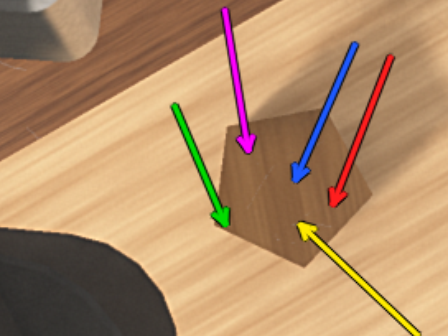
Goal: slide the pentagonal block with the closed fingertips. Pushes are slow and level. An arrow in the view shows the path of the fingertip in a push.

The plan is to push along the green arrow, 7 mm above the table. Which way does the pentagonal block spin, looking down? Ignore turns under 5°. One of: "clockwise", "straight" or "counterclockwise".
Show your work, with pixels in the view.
The push goes from [174, 105] to [225, 224].
In the view, it goes mostly down.
The center of mass is at [289, 183].
The push's line passes left of the center of mass.
Pushing down, left of the center of mass, turns it counterclockwise.
Answer: counterclockwise
